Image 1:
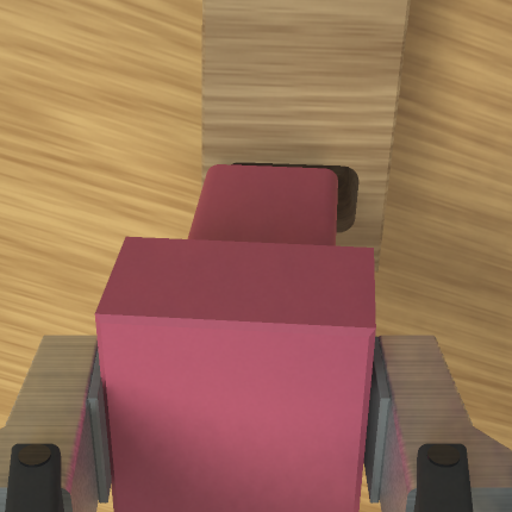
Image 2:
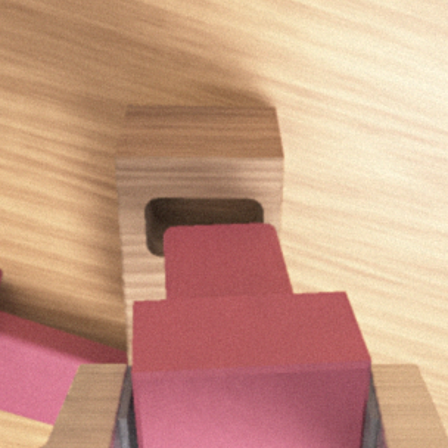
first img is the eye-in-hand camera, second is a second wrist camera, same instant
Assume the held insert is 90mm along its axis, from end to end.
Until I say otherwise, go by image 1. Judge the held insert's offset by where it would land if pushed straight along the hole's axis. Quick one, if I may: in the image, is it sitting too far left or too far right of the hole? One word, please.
left
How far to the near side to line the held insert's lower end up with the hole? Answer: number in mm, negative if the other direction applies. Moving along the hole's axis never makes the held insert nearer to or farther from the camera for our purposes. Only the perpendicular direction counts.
-3.7
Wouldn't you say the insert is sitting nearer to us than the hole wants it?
Yes
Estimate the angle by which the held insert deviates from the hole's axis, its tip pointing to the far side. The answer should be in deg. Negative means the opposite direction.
0
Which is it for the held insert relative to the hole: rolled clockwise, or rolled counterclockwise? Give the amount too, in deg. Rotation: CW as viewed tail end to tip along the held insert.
Counterclockwise, 1 degree
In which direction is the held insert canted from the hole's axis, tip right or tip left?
Right
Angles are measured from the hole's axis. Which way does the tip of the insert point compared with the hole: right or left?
Right
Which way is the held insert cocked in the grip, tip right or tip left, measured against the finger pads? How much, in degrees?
Right, 5 degrees
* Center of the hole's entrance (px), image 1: (289,198)
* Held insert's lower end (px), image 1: (271,197)
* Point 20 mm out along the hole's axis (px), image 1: (290,237)
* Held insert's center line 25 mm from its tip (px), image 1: (263,248)
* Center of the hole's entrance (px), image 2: (204,228)
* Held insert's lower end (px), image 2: (220,251)
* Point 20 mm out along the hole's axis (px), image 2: (203,261)
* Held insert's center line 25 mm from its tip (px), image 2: (227,296)
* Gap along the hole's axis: 7.2 mm
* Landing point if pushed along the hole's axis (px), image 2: (220,239)
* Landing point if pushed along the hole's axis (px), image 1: (271,184)
